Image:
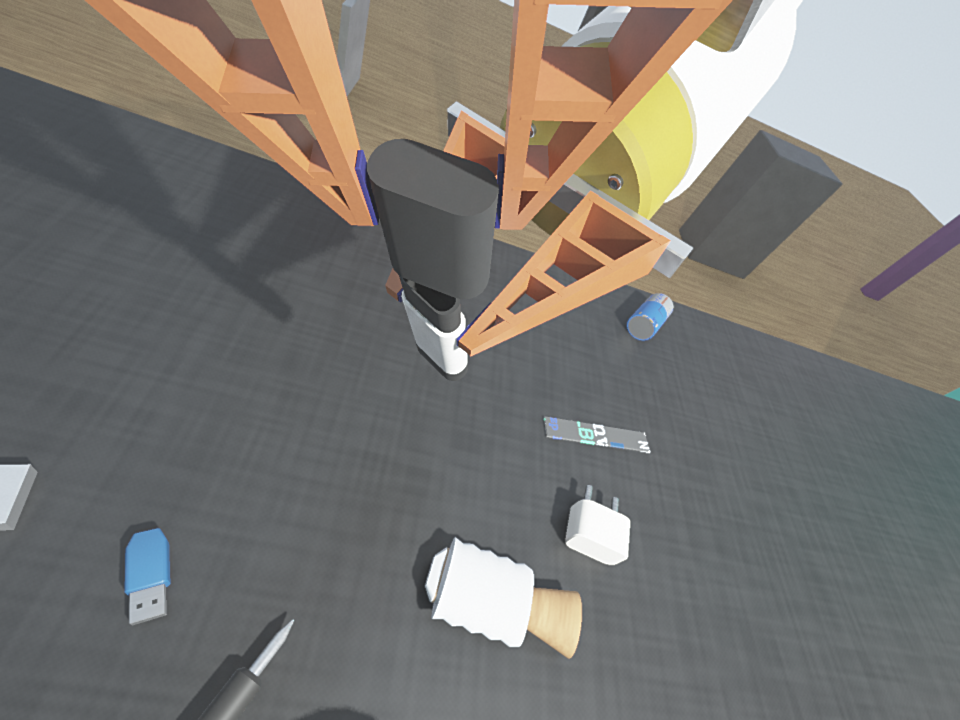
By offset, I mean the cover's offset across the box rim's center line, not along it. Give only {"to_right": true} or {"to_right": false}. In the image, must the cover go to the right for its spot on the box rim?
{"to_right": false}
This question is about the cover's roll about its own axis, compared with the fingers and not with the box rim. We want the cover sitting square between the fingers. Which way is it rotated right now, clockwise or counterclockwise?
Right now it's rotated clockwise, by 20.9°.
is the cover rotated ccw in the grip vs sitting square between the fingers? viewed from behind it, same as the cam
no
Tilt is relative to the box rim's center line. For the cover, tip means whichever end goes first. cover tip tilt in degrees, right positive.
-1.7
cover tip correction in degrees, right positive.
1.7
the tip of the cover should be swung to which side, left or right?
right
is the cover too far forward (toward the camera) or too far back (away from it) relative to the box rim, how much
too far forward, 1.9 mm
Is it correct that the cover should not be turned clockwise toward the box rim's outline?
No
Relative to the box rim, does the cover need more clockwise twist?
Yes.
